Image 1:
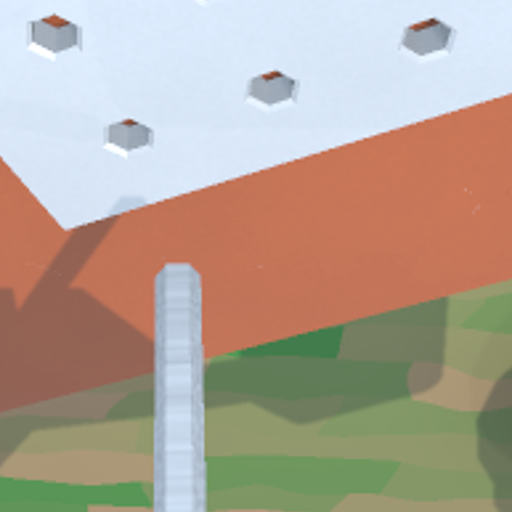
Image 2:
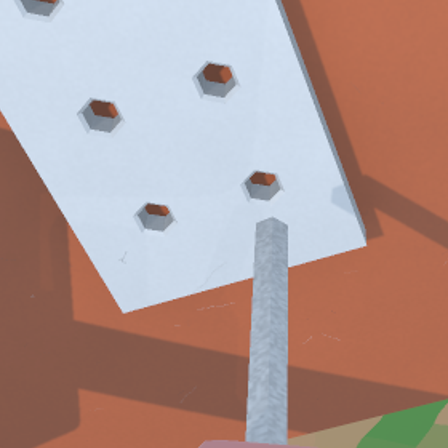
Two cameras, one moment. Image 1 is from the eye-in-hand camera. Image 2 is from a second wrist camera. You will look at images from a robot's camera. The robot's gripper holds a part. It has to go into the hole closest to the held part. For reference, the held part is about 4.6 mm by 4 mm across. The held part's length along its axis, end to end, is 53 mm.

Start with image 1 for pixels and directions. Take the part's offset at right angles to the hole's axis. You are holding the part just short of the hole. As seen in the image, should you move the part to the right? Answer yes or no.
No
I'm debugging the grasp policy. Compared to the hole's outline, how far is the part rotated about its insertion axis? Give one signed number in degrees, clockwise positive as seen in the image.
24°
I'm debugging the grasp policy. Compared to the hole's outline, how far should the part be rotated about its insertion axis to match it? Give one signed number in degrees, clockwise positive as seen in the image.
-24°
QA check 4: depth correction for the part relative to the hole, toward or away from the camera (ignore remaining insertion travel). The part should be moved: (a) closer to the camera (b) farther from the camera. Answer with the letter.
a
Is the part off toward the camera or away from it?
away
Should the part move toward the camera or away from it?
toward
